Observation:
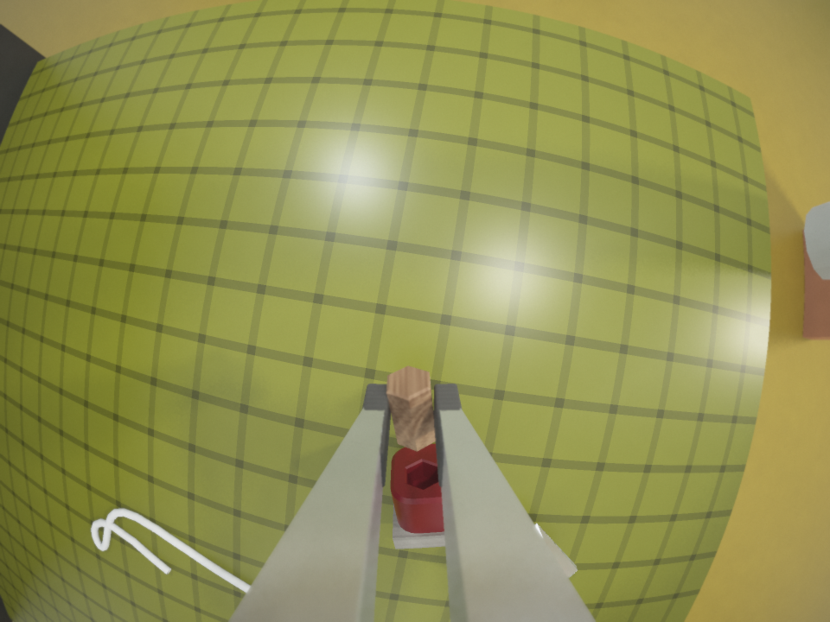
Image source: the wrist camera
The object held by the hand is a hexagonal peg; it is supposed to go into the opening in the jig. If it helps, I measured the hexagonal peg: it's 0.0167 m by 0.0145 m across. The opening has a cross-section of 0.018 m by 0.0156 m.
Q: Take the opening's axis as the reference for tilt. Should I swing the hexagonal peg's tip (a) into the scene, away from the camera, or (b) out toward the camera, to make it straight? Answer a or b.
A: b
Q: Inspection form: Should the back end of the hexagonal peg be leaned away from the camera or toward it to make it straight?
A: The back end should be leaned 7.2° away from the camera.
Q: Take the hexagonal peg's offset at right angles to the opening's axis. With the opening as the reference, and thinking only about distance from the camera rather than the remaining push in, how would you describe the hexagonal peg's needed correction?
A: Further from the camera
